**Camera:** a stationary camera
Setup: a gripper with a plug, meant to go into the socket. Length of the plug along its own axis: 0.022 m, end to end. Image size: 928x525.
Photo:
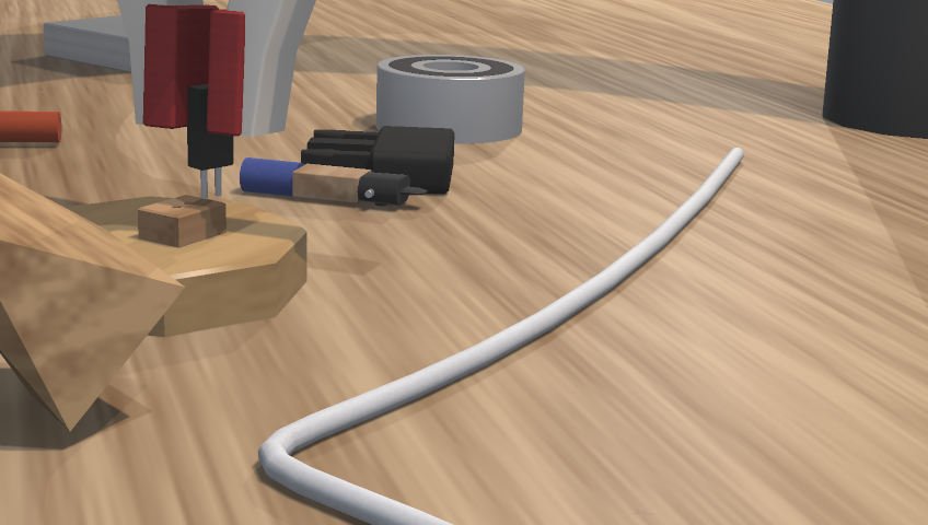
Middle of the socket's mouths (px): (182, 204)
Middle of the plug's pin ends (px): (211, 196)
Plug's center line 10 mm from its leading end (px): (210, 148)
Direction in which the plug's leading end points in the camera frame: [-0.03, 0.96, 0.29]
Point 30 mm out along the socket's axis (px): (179, 53)
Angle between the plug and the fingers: 6°
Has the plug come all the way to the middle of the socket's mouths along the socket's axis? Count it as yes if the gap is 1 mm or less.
Yes
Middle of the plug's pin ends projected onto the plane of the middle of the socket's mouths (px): (211, 197)
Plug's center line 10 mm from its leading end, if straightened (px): (210, 148)
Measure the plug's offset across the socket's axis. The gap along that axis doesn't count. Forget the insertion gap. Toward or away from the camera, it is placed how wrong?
Too far away from the camera
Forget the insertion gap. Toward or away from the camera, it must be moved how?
Toward the camera
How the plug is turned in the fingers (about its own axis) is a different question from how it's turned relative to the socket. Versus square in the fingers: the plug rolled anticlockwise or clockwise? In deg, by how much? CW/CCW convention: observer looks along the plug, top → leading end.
24° clockwise
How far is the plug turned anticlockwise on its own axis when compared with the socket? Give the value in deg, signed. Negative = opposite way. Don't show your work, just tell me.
-12
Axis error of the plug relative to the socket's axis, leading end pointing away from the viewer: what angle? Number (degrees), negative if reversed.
0
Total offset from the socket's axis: 8.1 mm
